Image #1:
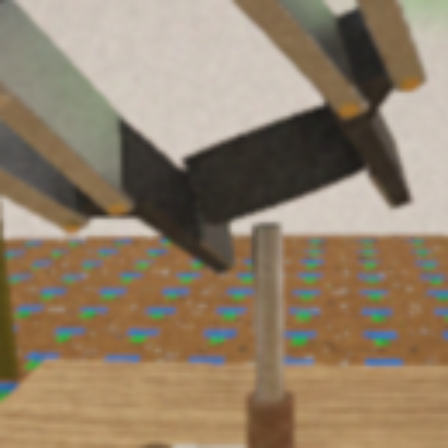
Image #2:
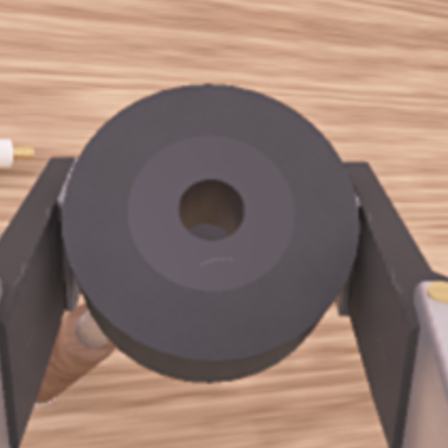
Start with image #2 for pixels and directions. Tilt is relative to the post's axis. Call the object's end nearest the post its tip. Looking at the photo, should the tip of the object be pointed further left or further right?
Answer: It should be pointed further left.
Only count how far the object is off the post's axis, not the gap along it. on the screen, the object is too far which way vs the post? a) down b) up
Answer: b
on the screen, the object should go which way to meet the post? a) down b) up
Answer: a
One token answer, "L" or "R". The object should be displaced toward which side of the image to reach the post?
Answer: L
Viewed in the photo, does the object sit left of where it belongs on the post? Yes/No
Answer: No
